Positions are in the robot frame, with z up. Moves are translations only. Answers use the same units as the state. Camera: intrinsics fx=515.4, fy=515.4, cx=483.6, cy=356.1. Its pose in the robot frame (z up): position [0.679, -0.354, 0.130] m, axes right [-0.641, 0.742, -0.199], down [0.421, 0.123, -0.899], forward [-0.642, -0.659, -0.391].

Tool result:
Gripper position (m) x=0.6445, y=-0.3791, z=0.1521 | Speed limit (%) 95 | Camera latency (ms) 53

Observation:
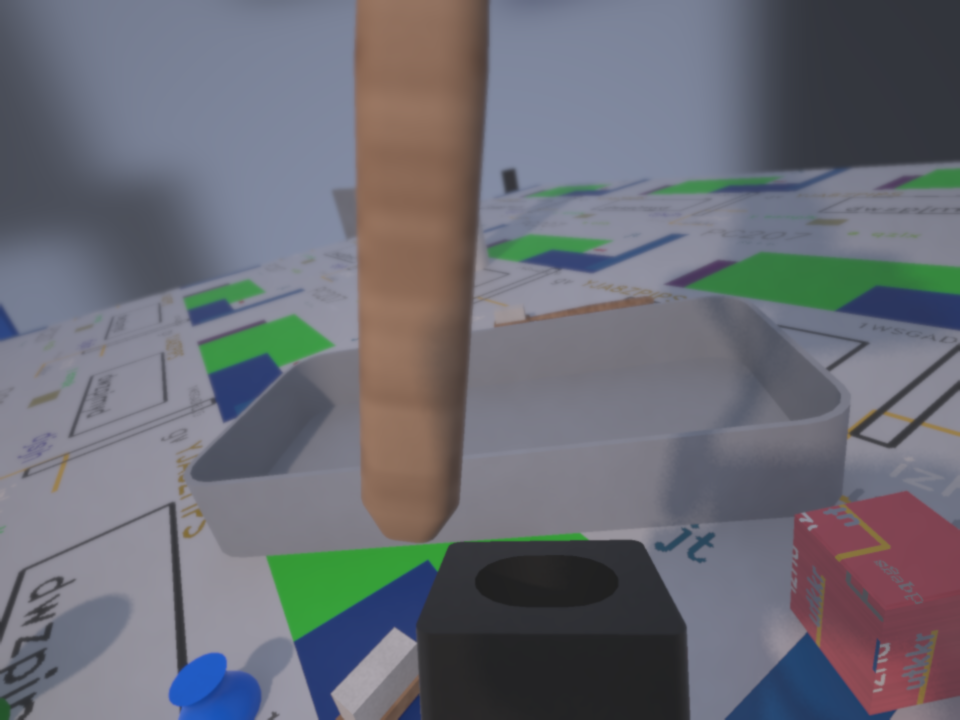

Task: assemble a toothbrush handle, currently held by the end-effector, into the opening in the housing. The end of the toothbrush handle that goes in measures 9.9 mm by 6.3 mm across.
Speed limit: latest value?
95%
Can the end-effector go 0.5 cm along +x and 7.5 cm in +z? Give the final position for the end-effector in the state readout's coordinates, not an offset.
x=0.6495, y=-0.3791, z=0.2271
